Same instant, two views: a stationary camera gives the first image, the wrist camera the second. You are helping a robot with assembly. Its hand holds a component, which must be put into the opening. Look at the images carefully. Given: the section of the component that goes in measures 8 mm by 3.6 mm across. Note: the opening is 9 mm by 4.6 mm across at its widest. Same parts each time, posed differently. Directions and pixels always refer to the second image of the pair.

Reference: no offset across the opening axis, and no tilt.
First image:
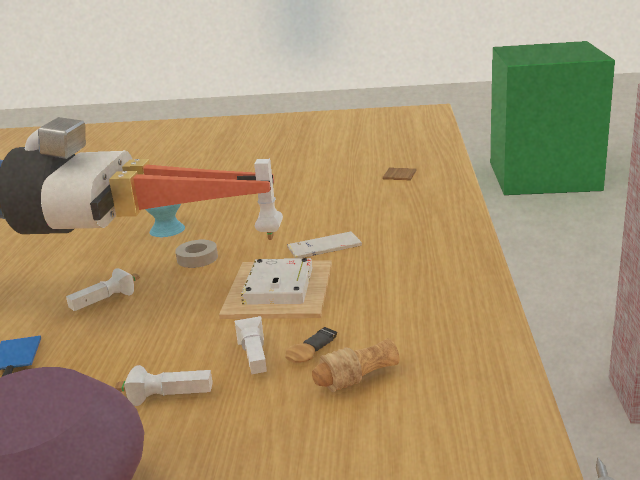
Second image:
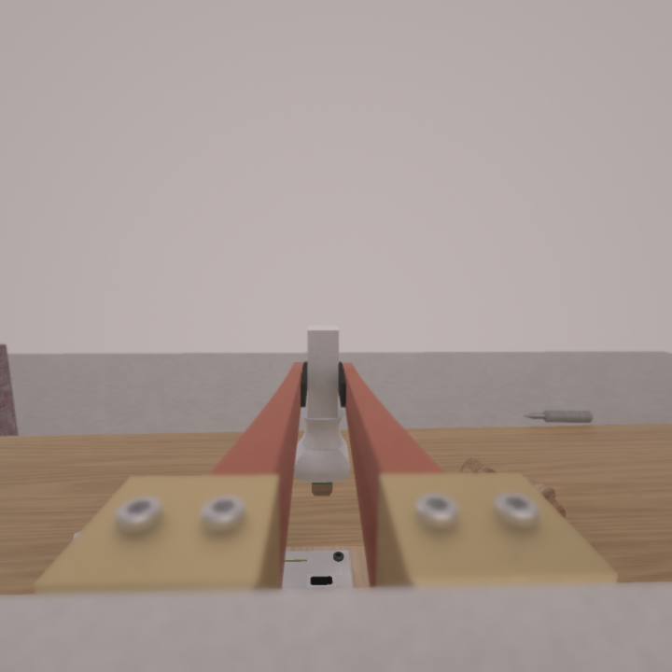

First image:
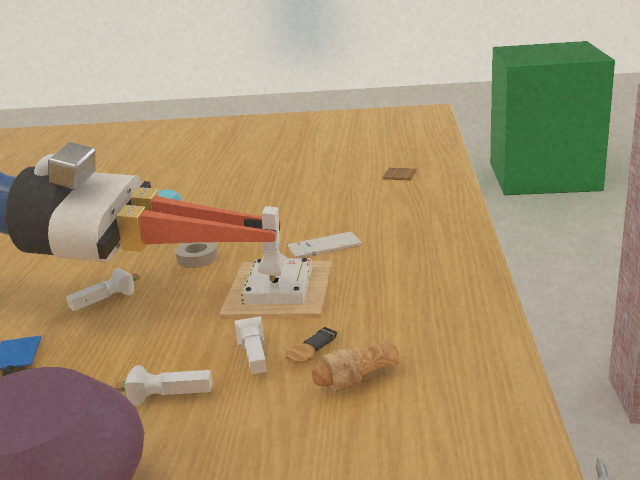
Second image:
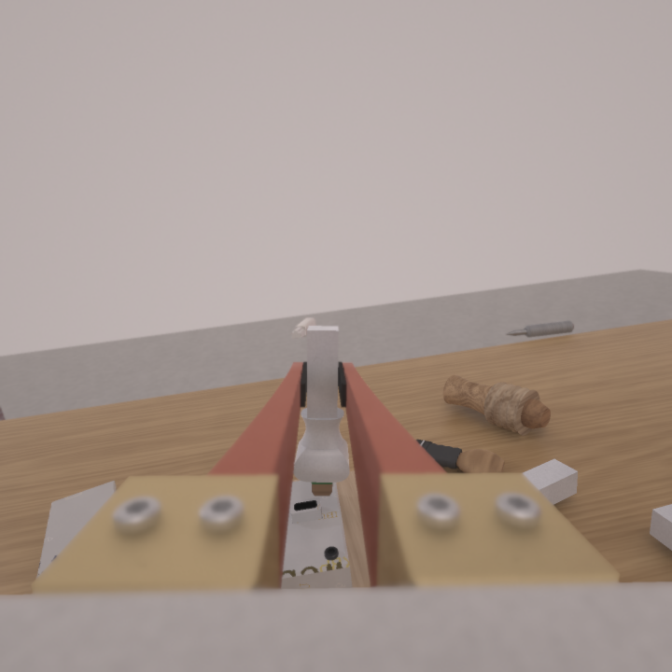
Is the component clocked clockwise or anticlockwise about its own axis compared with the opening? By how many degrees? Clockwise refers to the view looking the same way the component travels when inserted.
5 degrees clockwise

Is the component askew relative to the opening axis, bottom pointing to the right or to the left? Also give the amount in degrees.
8 degrees left

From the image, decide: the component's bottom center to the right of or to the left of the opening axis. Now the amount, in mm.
6.8 mm right

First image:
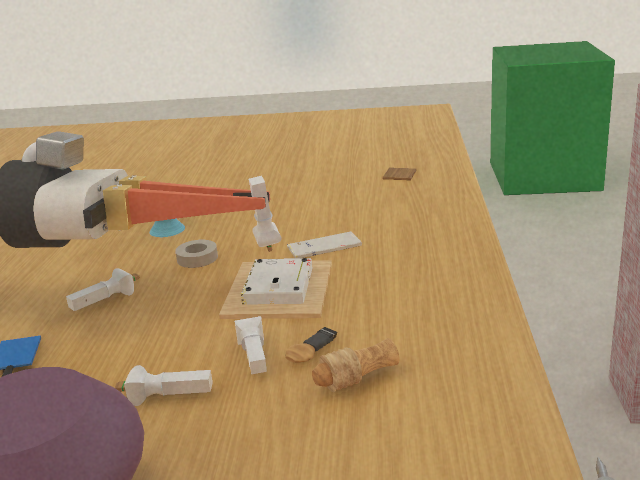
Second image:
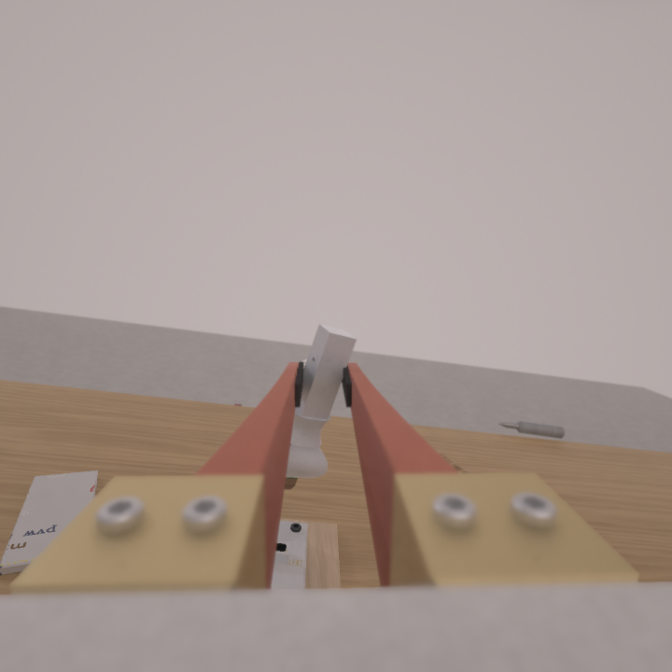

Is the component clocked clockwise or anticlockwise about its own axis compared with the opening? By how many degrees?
22 degrees anticlockwise

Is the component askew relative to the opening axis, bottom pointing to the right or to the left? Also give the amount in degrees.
11 degrees left

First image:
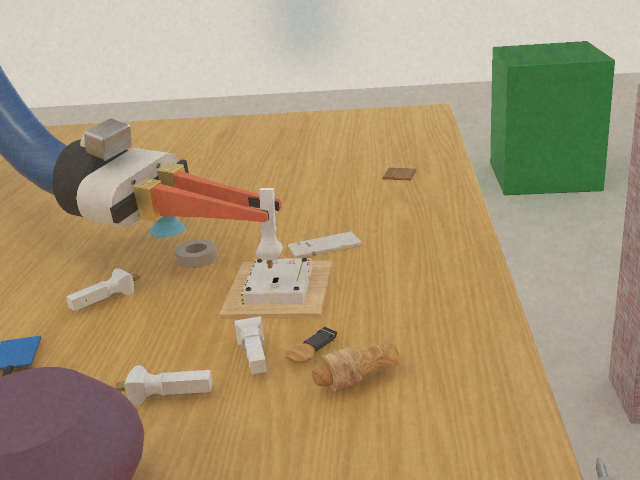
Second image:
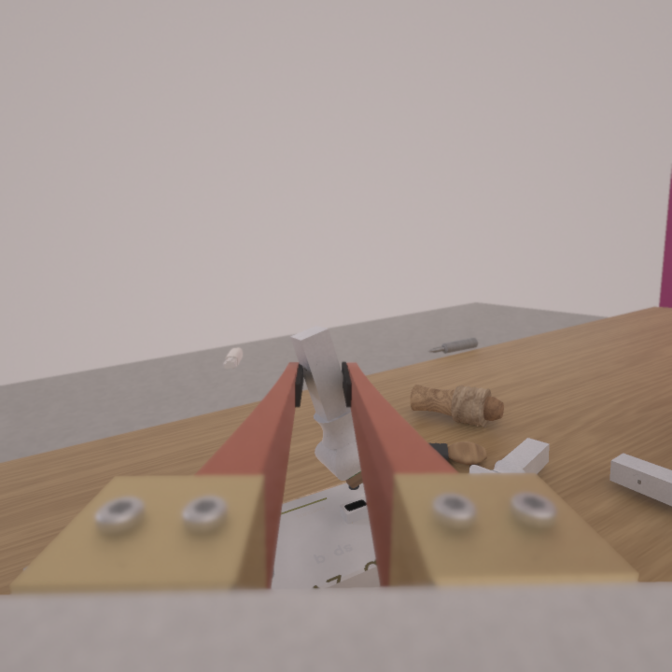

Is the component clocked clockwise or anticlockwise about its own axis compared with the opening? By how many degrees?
3 degrees anticlockwise

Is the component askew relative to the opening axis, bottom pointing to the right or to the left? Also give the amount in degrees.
12 degrees right

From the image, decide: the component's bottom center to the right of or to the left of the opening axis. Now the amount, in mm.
1.6 mm right

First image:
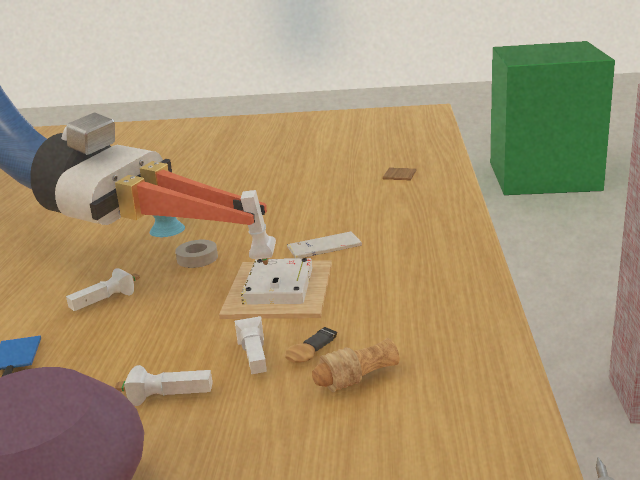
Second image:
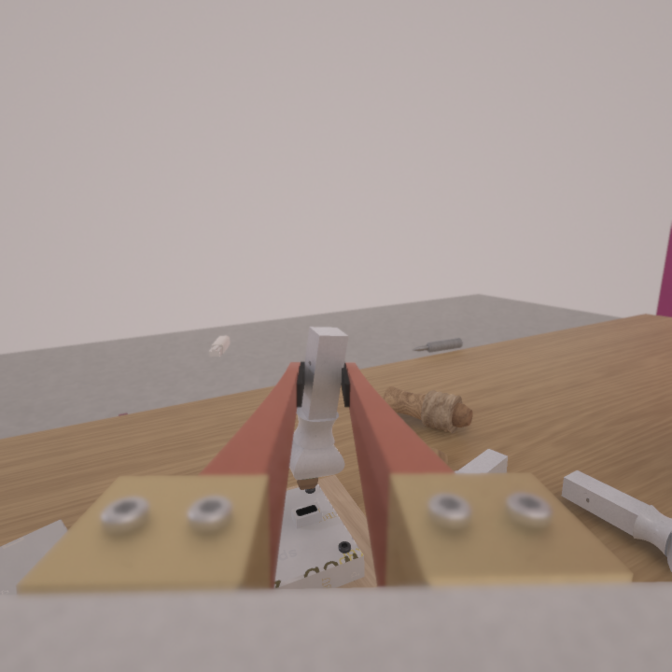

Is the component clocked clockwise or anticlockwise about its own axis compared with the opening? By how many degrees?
0 degrees

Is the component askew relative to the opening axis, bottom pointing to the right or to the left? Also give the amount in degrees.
10 degrees left

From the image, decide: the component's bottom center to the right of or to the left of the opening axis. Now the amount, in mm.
0.6 mm right

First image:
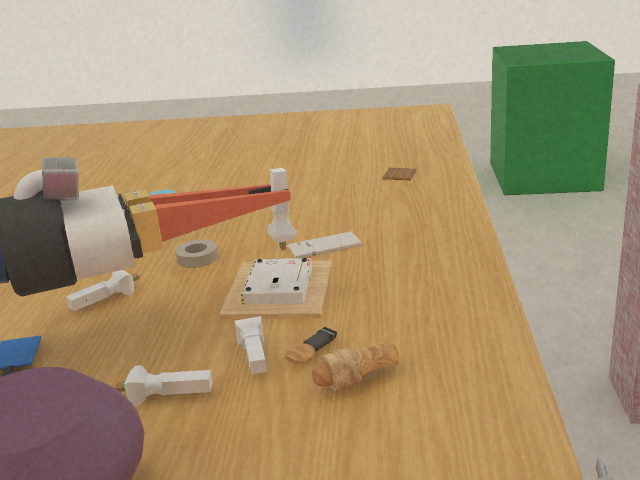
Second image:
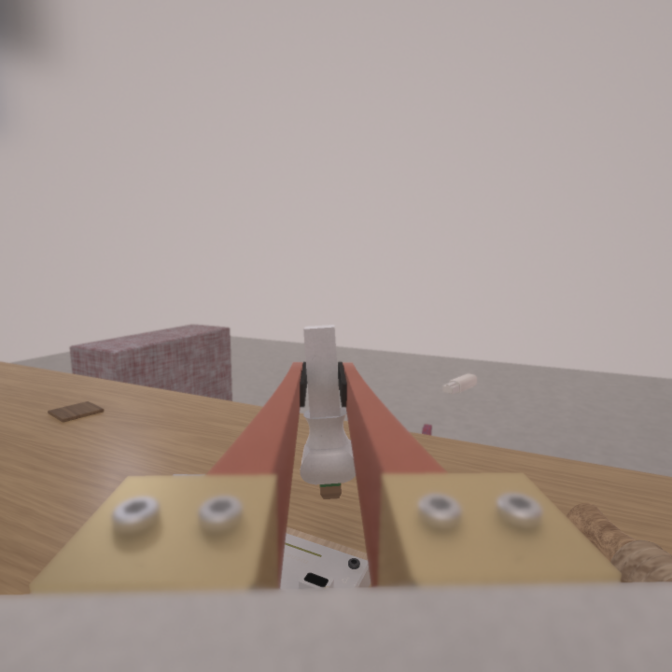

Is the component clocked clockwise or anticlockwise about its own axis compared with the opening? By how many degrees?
26 degrees anticlockwise

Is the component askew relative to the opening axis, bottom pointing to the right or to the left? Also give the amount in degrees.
4 degrees right

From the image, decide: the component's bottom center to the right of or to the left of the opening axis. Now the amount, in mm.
5.3 mm right
